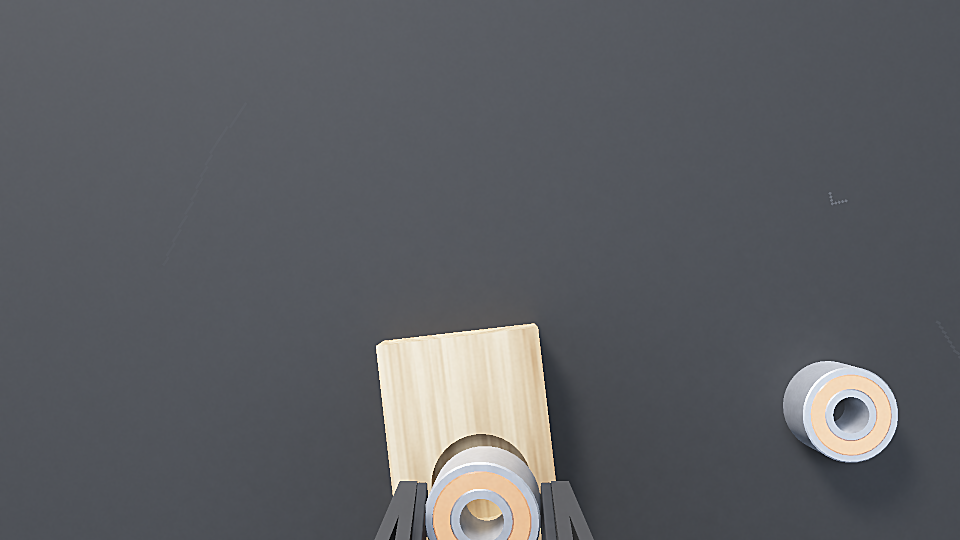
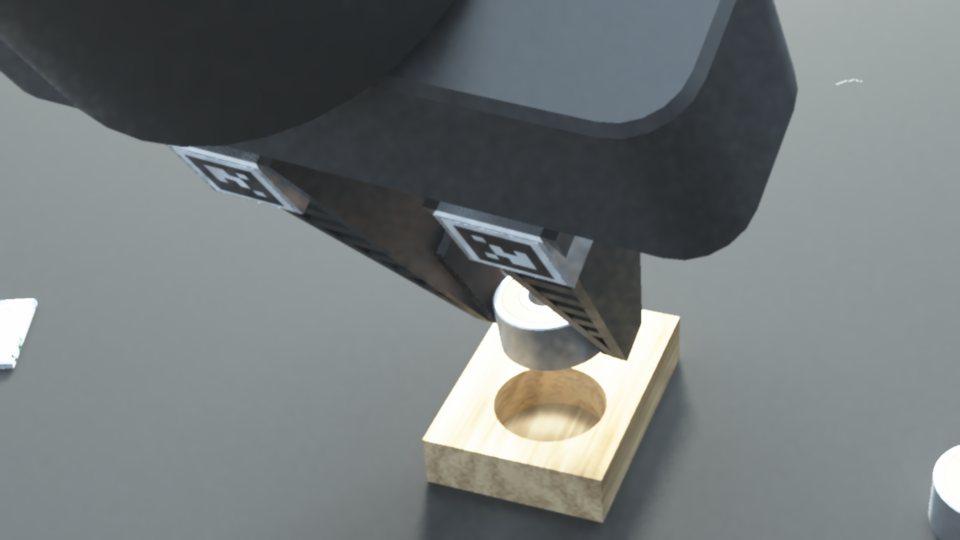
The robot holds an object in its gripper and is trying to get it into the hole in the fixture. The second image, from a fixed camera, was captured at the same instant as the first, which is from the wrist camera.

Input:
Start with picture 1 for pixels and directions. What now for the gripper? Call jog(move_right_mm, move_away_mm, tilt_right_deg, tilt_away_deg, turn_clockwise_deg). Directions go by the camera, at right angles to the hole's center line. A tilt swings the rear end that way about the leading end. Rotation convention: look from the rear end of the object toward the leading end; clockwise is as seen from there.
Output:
jog(-1.0, 2.2, 5, -2, 0)
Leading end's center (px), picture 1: [486, 500]
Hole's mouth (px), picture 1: [481, 484]
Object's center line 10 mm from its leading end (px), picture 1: [481, 520]
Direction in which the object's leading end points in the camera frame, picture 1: [0.09, -0.02, 1.00]
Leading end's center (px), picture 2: [556, 334]
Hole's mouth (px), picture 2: [550, 402]
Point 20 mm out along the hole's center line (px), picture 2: [545, 324]
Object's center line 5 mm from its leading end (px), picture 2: [552, 314]
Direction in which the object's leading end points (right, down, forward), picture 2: [0.16, 0.80, 0.58]
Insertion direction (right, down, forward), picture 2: [0.07, 0.80, 0.60]
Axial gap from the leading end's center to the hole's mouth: 16.1 mm
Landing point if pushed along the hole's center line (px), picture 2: [559, 397]
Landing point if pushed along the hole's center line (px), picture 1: [486, 474]
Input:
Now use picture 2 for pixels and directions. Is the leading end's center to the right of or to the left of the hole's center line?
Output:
Right
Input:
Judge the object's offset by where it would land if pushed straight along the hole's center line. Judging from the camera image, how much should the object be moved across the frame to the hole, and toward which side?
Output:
1.9 mm toward the left
